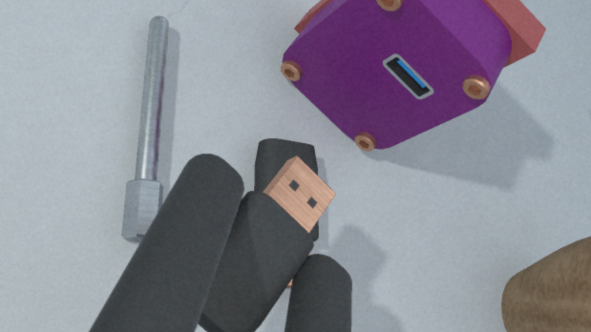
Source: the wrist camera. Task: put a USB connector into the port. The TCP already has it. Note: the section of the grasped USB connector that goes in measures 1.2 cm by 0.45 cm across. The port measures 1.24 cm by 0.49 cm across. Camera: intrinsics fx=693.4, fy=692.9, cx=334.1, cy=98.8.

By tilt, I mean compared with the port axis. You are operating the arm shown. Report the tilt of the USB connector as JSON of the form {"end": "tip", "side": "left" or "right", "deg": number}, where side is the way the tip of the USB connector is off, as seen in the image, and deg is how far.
{"end": "tip", "side": "right", "deg": 2}
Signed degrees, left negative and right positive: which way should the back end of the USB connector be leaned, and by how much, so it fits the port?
+2°
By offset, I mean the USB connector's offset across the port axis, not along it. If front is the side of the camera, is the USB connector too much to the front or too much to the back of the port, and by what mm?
Too much to the front, 3 mm.
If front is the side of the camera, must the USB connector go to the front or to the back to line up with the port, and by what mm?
To the back, 3 mm.
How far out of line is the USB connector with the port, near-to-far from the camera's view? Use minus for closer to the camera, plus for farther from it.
-3 mm
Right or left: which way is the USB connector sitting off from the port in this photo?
left
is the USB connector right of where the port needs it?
no
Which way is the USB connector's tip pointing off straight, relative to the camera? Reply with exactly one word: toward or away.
toward
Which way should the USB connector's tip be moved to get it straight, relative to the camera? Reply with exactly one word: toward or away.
away
